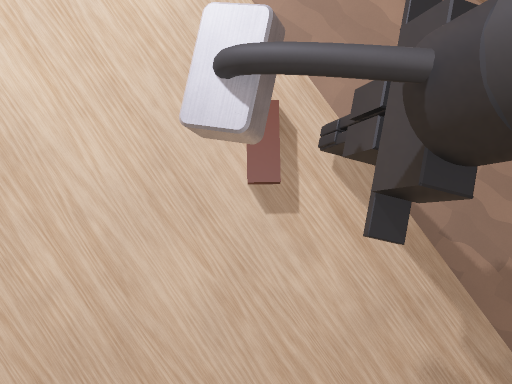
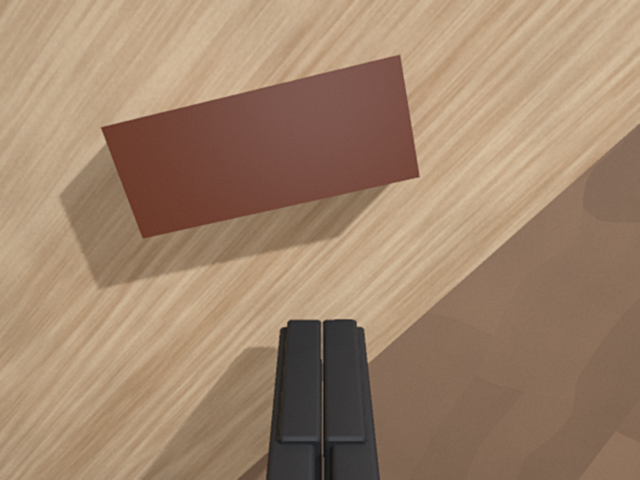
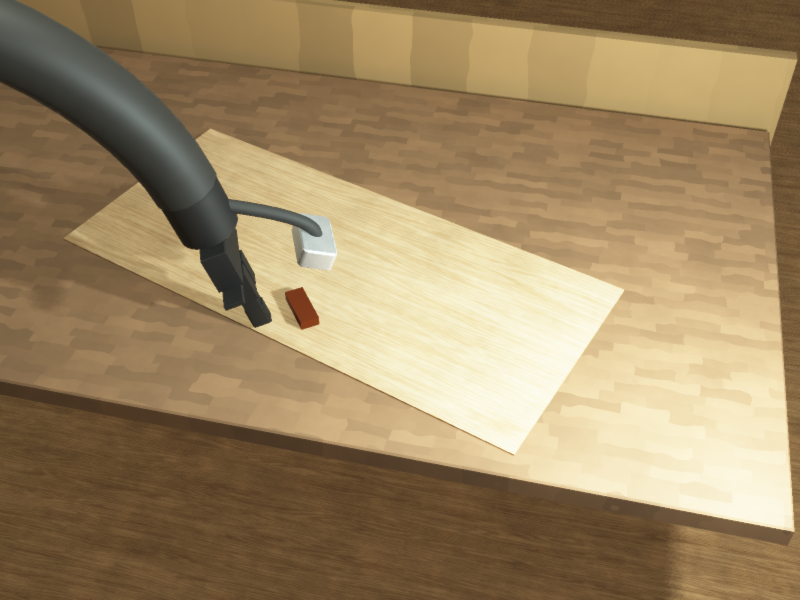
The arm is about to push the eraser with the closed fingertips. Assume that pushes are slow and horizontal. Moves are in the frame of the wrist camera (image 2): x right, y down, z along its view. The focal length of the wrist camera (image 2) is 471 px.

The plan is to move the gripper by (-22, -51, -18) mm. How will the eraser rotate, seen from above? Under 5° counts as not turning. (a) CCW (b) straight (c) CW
c

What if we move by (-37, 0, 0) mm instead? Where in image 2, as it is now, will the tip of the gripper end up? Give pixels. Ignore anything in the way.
(157, 352)

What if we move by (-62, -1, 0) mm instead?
(47, 347)

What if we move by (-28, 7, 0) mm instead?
(195, 382)

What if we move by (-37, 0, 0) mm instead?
(158, 352)
